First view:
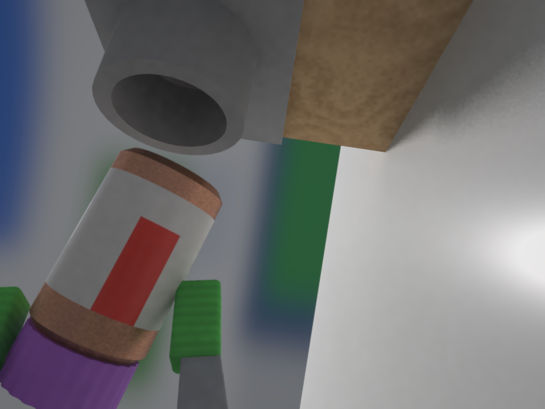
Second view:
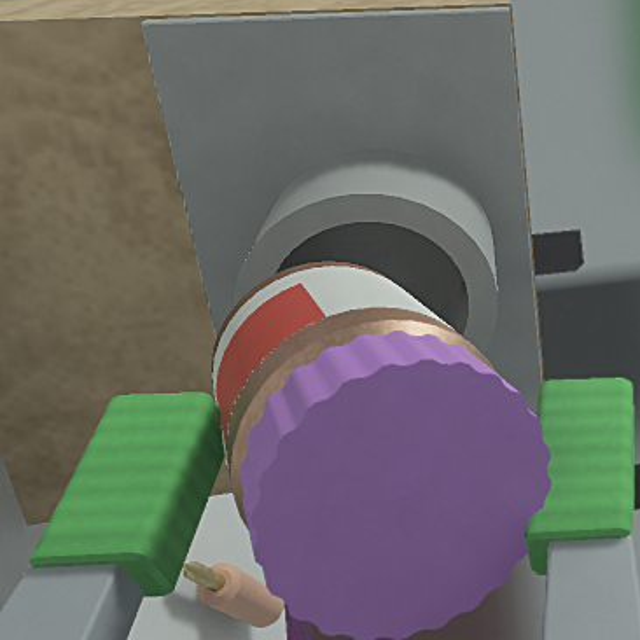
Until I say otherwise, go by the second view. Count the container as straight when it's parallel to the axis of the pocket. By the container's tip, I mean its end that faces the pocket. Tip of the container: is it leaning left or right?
Left.
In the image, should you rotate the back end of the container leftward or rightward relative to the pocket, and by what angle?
Leftward, 12°
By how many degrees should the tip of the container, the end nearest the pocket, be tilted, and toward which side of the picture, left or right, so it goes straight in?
12° to the right
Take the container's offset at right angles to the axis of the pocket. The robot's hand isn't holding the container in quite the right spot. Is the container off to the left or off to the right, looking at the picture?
It's off to the left.
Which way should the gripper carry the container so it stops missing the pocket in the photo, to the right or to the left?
It should carry it to the right.
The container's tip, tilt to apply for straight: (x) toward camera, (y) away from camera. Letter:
x
